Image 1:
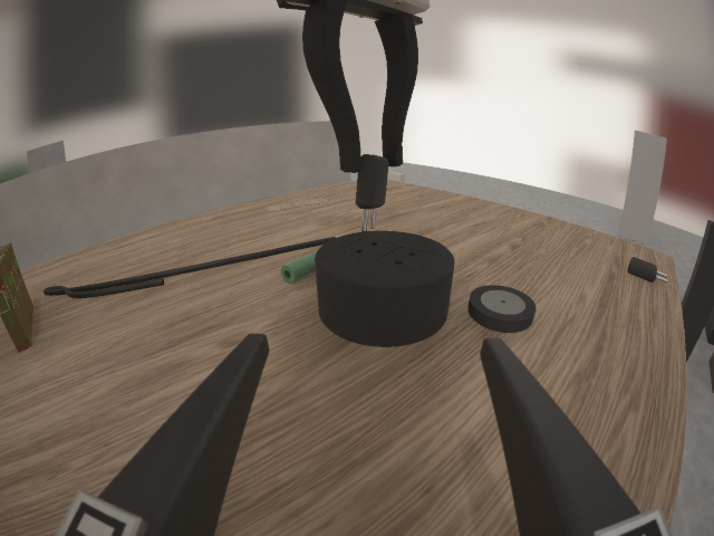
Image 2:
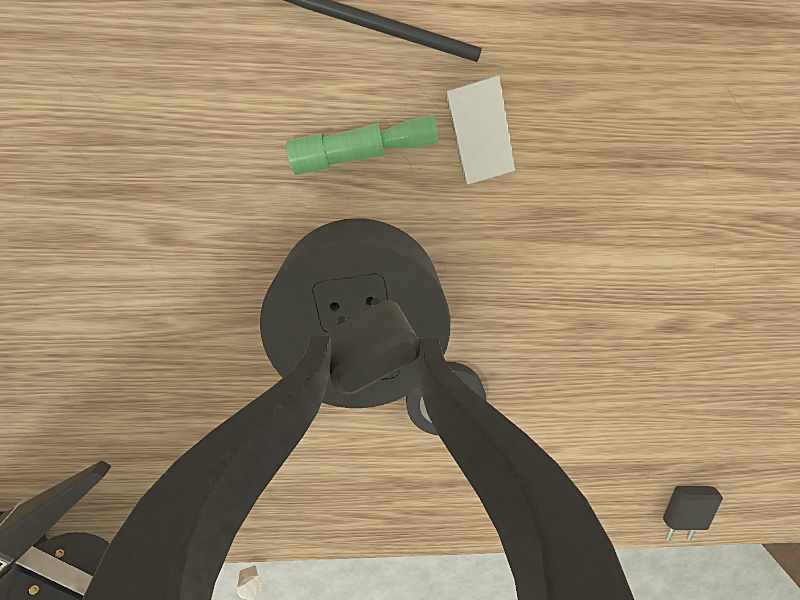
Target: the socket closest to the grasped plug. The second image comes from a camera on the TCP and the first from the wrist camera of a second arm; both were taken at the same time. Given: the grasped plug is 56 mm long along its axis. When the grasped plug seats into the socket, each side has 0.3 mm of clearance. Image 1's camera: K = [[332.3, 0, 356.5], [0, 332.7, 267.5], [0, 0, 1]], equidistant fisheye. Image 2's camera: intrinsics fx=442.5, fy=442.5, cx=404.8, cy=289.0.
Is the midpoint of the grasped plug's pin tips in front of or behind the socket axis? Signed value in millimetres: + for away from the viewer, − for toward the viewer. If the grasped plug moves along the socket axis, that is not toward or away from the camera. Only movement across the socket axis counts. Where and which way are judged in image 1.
4
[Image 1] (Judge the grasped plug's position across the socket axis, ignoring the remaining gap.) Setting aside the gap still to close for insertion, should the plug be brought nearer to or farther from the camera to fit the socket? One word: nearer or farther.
nearer
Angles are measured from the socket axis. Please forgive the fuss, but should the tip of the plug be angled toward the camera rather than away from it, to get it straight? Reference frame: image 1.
No
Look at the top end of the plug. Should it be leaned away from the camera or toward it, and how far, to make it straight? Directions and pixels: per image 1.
Toward the camera, 9 degrees
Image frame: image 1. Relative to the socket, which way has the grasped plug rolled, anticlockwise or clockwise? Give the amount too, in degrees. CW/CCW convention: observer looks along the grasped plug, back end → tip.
17 deg anticlockwise
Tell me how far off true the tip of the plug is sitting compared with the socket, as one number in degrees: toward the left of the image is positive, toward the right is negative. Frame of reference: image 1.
5°
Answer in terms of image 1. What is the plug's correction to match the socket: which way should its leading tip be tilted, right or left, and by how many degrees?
Right, 5 degrees
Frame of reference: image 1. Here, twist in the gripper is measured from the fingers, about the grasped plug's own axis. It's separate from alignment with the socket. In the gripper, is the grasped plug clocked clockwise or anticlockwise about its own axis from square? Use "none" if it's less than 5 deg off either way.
anticlockwise
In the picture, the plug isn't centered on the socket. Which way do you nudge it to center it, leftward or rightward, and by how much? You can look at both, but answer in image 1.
Leftward, 1 mm
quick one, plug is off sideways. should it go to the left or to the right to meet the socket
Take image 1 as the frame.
to the left
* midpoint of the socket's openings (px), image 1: (367, 247)
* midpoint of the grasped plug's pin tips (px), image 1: (368, 229)
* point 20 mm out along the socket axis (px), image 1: (367, 222)
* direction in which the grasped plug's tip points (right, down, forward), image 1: [-0.09, 0.95, 0.29]
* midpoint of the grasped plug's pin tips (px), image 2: (358, 310)
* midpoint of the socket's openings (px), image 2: (352, 304)
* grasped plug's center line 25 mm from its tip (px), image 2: (365, 332)
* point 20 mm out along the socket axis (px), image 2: (350, 321)
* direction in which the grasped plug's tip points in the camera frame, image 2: [-0.23, -0.34, 0.91]
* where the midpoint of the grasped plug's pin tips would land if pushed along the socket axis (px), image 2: (359, 300)
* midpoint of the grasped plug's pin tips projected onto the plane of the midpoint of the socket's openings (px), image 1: (368, 245)
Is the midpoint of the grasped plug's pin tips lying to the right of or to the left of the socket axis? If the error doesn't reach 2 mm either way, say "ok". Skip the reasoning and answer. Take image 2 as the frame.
right
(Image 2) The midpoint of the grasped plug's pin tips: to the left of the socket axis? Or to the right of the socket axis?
right
